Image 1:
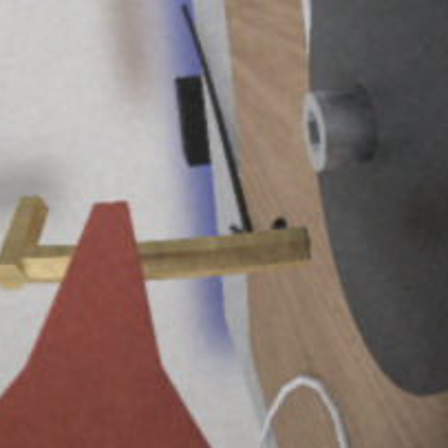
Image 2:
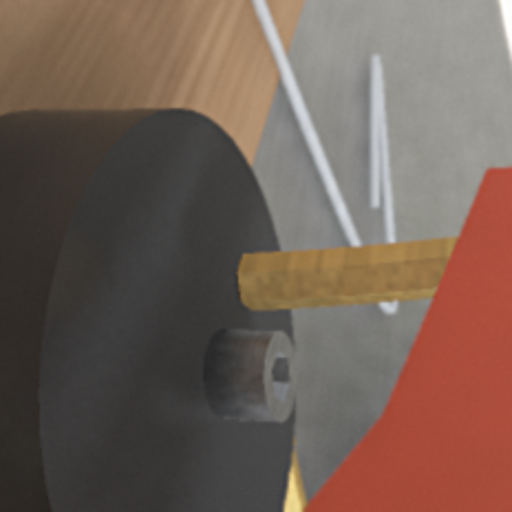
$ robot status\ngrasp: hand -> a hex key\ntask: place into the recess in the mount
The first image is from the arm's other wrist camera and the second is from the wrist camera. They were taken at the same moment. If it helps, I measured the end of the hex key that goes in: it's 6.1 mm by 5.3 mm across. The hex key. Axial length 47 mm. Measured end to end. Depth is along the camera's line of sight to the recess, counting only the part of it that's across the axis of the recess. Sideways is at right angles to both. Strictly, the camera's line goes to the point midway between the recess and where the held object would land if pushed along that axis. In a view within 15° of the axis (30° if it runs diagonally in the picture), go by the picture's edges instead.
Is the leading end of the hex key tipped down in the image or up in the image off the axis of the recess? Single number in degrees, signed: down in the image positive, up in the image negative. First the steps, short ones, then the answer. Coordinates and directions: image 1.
Leading end at (307, 245)
30 mm back along its center line: (103, 263)
If it were straight, that would be at (102, 274)
The difference has a component of 9.5 px up in the image
At about 6.63 px/mm, that's 9.5 / 6.63 = 1.4 mm
Its back end leans asin(1.4 / 30) = 3° that way, so its leading end points down in the image
Answer: 3
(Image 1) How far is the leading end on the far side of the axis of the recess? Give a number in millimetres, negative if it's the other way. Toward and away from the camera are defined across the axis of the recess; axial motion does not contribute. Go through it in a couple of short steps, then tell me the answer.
Image 1: leading end at (307, 245), recess at (313, 132)
Image 2: leading end at (243, 282), recess at (281, 376)
Let g be the gap along the axis, d the offset away from image 1's camera, and s the offset downward in image 1
s ≈ 15.9 mm
In image 1 it looks 2.9 mm out along the axis: 0.97 g + 0.26 d - 0.02 s = 2.9
In image 2 it looks -9.7 mm across the axis (down is positive): -0.99 d - 0.12 s = -9.7
Solving: g = 1.2 mm, d = 7.9 mm
Answer: 7.9
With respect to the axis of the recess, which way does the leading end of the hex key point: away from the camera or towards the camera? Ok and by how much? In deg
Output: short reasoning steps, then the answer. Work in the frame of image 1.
If it were straight, the hex key would be seen about 77° from end-on
It's seen about 81° from end-on
Its back end leans 81 - 77 = 4° away from the camera, so its leading end points towards the camera
Answer: 4° towards
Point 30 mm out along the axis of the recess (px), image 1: (95, 162)
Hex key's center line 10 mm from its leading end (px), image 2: (338, 276)
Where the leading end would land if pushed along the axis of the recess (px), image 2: (232, 282)
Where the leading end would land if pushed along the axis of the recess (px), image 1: (316, 244)
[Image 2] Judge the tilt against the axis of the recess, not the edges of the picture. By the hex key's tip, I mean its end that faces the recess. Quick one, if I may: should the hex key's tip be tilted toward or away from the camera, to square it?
Away
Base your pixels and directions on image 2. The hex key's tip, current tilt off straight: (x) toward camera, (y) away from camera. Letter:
x
